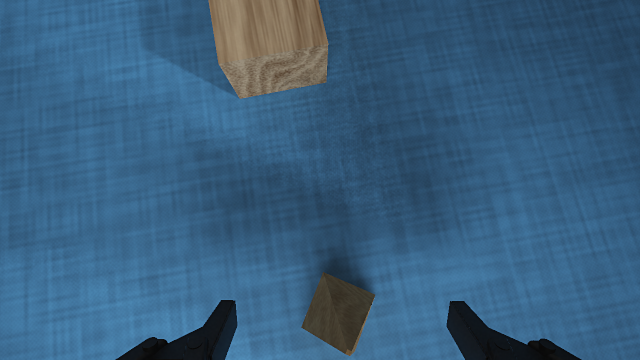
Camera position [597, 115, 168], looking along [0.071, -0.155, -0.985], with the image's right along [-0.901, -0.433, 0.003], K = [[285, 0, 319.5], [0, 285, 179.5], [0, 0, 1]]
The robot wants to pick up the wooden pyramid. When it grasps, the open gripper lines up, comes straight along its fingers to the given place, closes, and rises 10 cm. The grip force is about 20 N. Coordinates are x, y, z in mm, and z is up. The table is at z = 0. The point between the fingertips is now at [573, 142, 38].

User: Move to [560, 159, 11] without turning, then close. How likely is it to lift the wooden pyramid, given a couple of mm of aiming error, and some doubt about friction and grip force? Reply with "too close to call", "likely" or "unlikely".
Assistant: too close to call

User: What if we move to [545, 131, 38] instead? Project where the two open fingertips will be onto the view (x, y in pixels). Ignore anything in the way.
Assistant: [307, 317] and [518, 317]

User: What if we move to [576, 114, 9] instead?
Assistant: [270, 244] and [436, 245]
